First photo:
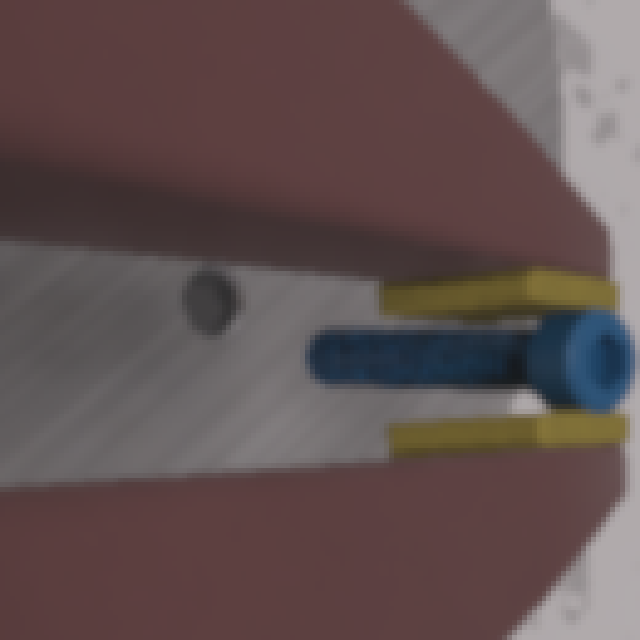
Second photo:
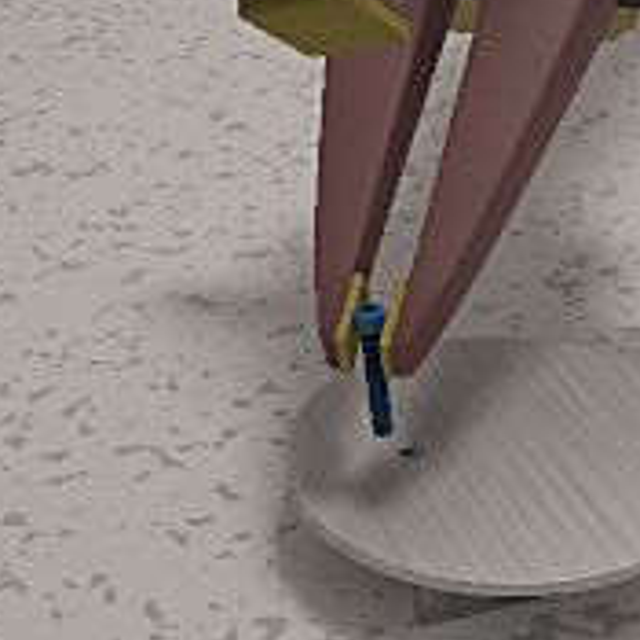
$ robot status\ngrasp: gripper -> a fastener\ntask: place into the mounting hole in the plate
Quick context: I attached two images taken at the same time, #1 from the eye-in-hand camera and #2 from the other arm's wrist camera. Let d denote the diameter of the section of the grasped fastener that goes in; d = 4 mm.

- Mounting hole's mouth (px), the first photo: [214, 301]
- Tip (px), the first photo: [327, 357]
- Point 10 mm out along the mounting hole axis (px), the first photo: [310, 286]
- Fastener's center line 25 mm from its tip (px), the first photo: [601, 361]
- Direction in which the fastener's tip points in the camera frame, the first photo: [-0.75, -0.02, 0.67]
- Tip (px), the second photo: [383, 432]
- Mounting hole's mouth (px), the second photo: [411, 451]
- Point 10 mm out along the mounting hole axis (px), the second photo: [410, 406]
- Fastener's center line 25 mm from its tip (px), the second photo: [368, 311]
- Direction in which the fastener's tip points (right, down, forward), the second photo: [0.08, 0.86, 0.50]
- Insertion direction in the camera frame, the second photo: [0.00, 0.85, 0.52]
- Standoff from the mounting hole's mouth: 6 mm
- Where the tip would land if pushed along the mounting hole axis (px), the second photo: [383, 460]
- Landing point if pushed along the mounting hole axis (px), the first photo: [267, 364]
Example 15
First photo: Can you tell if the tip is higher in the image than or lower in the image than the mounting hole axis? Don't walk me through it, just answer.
Lower
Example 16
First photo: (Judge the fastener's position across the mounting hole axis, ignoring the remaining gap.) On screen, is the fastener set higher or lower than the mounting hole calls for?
lower
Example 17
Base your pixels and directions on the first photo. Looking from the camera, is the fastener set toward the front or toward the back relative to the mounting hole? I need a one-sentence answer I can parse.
It is set toward the back.
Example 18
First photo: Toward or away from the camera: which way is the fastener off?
Away from the camera
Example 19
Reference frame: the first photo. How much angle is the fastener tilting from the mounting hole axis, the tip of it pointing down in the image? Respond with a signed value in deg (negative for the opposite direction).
-5
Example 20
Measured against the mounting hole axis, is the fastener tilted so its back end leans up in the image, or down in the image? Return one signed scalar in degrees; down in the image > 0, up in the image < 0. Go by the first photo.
+5
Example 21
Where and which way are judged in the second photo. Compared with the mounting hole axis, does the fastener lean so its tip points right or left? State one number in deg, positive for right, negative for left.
+5
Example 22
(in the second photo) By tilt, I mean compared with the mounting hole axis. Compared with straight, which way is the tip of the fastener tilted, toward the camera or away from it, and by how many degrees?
Toward the camera, 2°
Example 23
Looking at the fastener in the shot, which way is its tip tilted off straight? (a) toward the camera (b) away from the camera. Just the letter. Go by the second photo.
a
